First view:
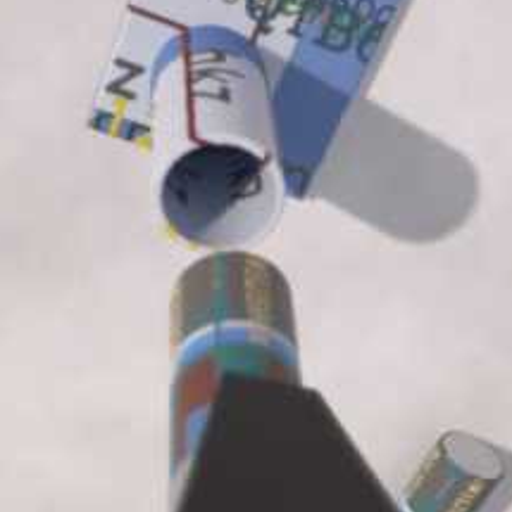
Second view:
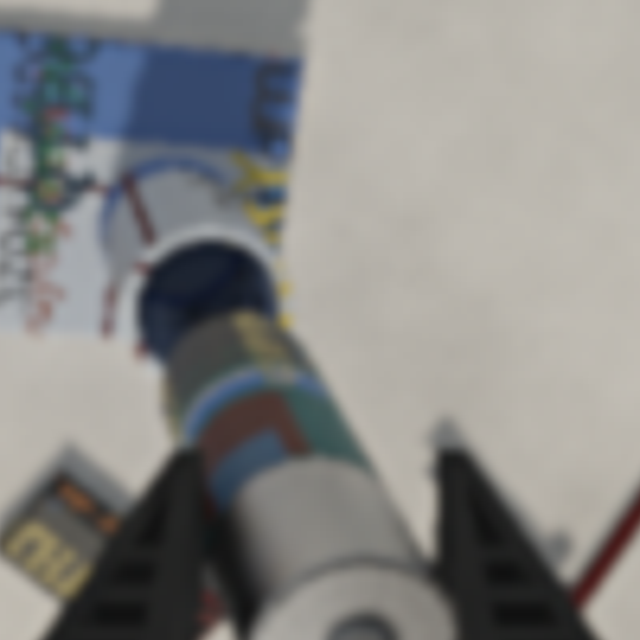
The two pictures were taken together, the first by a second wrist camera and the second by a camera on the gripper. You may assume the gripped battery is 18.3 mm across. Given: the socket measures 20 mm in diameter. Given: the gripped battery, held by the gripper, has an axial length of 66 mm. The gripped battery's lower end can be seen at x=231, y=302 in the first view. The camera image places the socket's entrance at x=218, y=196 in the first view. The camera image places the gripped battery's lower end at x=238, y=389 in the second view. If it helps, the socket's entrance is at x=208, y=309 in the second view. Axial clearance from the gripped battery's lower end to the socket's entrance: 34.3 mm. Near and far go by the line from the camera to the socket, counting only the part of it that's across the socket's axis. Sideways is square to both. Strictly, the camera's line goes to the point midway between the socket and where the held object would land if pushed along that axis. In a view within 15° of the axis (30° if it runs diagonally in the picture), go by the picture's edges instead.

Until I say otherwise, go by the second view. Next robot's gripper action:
Move the gripped battery 1 mm right and 1 mm farther from the camera. Then slide it straight in.
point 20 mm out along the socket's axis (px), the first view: x=223, y=257
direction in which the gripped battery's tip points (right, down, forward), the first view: [-0.04, -0.65, 0.76]
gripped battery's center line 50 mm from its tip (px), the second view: x=321, y=578
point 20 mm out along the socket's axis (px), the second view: x=228, y=354
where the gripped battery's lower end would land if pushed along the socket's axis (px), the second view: x=202, y=306
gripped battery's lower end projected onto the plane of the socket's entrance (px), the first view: x=221, y=193
